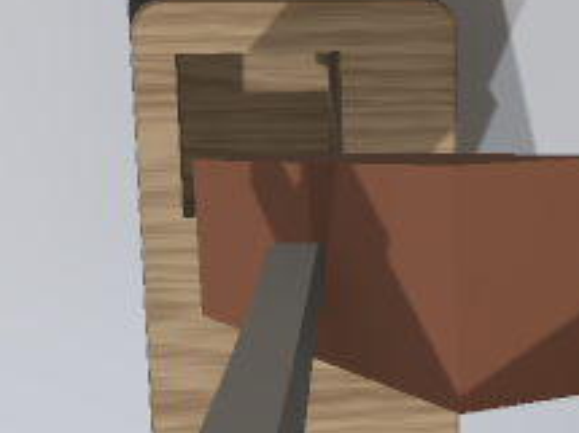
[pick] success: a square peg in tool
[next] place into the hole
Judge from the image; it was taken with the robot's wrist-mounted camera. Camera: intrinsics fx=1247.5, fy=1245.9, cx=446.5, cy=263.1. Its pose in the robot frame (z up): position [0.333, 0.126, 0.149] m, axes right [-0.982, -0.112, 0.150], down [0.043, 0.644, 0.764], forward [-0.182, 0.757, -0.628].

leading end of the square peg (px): (270, 232)
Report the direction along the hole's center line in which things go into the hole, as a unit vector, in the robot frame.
[0.00, 0.63, -0.78]
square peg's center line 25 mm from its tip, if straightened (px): (280, 261)
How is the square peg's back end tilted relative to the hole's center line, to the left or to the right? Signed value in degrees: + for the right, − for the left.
17
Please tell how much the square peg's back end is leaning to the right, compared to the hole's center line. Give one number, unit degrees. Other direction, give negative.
17
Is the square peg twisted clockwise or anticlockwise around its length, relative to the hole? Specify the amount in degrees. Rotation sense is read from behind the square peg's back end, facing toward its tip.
0 deg
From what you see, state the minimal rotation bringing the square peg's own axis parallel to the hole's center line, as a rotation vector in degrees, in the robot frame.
[-5, 14, 11]
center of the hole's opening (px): (261, 134)
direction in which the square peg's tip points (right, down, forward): [-0.47, -0.08, 0.88]
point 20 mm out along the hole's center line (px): (267, 146)
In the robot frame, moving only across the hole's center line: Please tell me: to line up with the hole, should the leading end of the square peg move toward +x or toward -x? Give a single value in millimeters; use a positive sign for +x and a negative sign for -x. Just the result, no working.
0
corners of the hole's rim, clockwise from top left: (174, 53), (340, 51), (344, 211), (182, 217)
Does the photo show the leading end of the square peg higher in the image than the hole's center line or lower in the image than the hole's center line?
lower
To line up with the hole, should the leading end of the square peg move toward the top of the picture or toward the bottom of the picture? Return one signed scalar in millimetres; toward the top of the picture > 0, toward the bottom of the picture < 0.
14
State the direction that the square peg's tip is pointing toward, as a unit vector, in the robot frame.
[0.30, 0.67, -0.68]
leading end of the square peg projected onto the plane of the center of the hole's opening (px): (266, 216)
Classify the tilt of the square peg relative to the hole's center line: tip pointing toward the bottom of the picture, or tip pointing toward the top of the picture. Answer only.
down
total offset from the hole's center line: 14 mm
